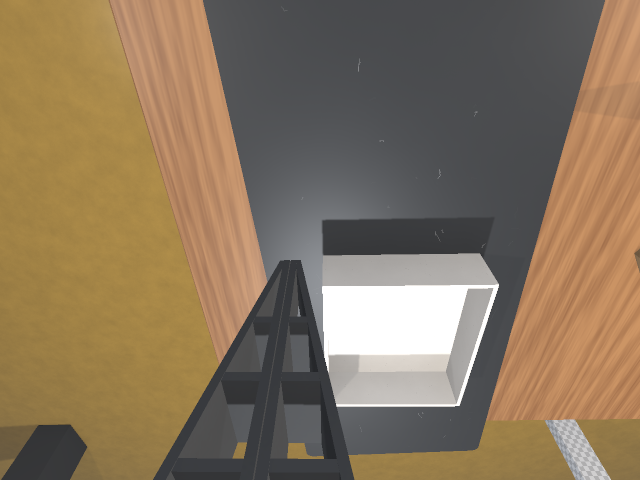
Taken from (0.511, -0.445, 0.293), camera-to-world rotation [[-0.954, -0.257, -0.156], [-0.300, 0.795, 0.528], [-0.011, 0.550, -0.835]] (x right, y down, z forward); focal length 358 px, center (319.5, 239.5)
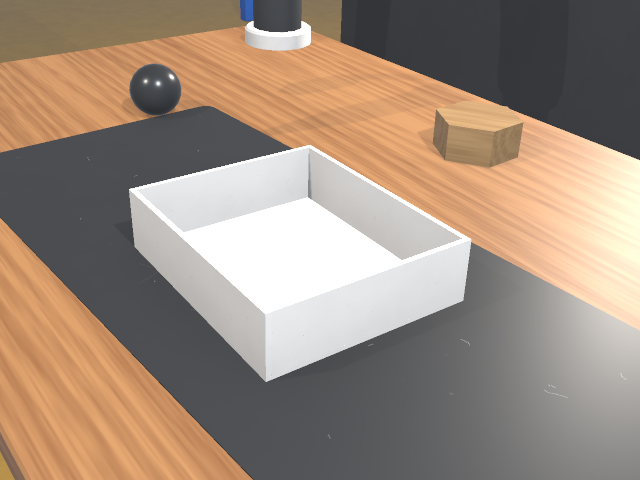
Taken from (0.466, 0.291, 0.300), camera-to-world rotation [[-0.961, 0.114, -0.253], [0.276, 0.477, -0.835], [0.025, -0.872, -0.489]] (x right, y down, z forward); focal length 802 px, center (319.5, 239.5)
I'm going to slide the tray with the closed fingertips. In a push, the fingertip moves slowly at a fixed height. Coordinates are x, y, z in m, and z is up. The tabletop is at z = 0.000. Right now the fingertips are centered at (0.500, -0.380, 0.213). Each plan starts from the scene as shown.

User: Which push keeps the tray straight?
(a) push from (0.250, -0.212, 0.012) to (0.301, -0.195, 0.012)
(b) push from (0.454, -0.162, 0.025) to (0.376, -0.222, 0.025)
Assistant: (a)

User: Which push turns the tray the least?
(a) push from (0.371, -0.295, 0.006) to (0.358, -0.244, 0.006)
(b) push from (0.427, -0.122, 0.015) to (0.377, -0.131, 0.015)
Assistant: (a)

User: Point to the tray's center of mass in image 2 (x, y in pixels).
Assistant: (291, 254)

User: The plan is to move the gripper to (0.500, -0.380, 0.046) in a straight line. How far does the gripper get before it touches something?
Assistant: All the way

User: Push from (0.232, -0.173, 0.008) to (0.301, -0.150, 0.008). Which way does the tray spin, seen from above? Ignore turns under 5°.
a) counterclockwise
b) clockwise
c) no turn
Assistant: b

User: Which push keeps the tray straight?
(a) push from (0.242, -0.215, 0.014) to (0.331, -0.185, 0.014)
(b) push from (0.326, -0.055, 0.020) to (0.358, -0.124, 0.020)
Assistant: (a)

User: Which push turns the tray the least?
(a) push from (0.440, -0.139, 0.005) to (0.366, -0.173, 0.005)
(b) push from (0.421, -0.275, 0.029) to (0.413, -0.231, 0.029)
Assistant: (a)

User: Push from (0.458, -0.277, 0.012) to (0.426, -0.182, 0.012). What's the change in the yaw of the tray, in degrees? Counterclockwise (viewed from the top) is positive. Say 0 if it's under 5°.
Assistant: 22

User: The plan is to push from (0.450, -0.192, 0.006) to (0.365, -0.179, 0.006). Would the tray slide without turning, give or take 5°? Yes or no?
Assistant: Yes

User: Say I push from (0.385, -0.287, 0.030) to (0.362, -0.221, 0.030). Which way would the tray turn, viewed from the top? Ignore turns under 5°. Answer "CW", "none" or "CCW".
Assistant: none
